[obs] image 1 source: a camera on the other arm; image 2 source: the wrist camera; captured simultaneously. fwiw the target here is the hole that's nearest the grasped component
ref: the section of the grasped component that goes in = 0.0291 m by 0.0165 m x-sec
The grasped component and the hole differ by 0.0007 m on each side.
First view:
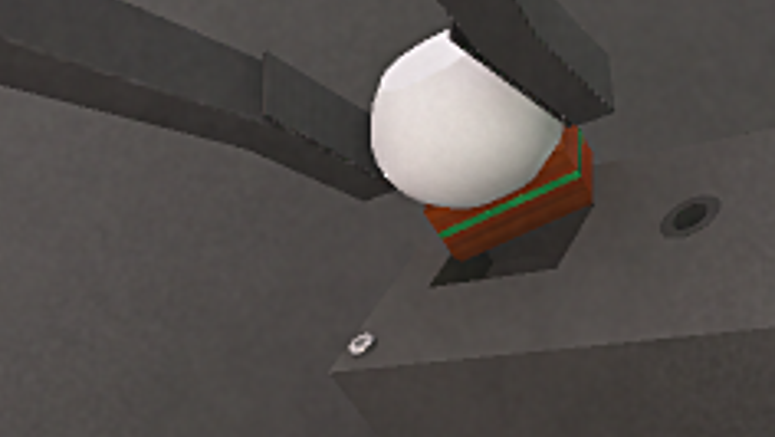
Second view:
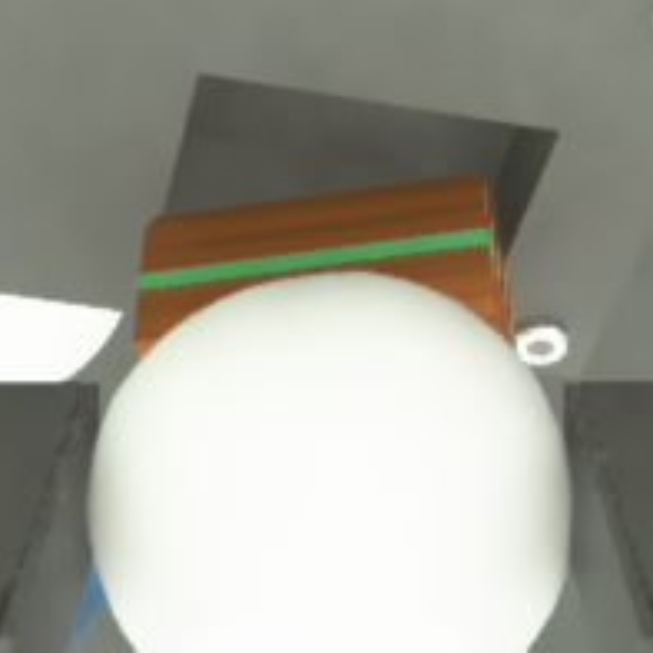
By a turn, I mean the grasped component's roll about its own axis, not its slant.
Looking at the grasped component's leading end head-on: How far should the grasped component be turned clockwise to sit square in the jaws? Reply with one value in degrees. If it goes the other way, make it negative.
-11.6

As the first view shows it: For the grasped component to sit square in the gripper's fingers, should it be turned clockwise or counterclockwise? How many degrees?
11.6° clockwise

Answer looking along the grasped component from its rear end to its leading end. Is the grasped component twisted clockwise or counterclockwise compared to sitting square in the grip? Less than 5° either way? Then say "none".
counterclockwise

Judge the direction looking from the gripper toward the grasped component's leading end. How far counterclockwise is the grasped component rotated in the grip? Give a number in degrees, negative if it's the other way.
11.6
